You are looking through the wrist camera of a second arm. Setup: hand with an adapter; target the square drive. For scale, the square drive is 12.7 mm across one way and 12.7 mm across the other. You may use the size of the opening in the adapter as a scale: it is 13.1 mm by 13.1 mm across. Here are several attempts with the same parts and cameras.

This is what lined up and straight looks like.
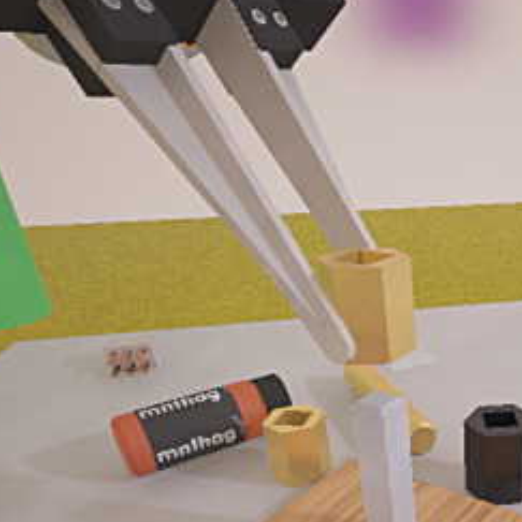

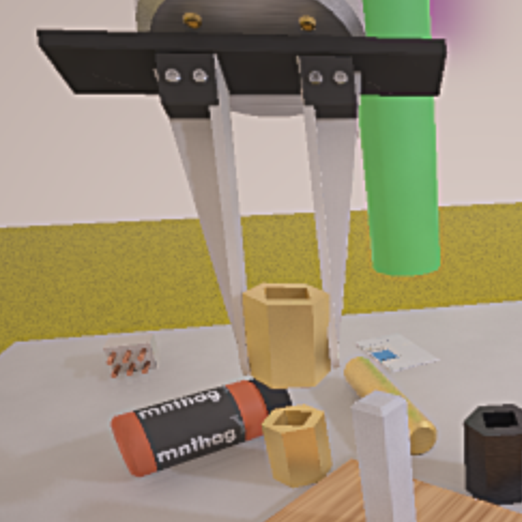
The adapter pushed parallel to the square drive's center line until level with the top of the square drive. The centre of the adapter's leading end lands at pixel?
(291, 378)

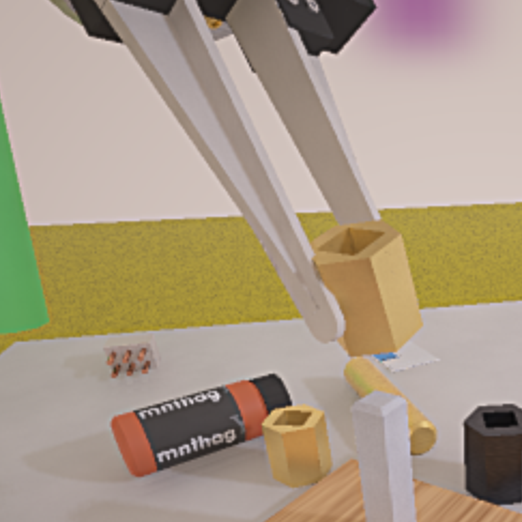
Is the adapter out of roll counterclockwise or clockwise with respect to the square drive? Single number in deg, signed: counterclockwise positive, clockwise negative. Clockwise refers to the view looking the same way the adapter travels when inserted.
-2
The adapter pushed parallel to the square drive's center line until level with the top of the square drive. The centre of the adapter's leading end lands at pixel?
(386, 407)

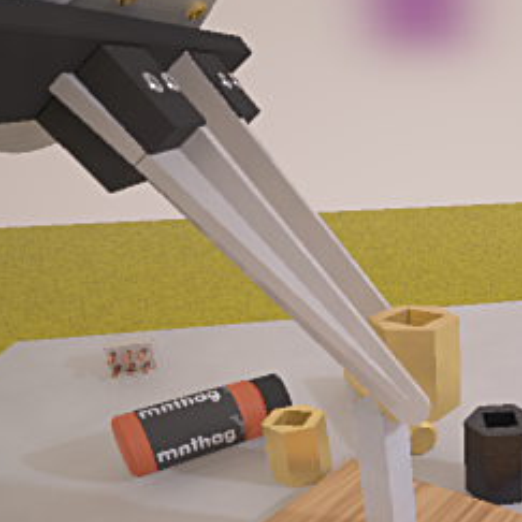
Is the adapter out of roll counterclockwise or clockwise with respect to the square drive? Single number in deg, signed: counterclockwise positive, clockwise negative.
0
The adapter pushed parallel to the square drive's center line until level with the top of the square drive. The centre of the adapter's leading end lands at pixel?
(418, 407)

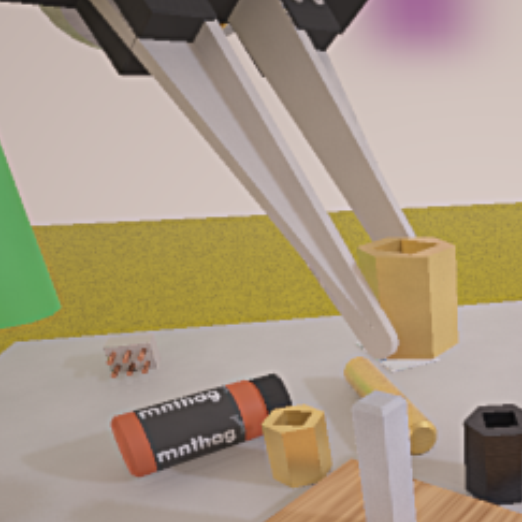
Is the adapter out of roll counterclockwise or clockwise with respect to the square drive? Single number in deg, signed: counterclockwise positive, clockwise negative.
0
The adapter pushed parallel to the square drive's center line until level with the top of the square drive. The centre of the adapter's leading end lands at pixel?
(417, 408)
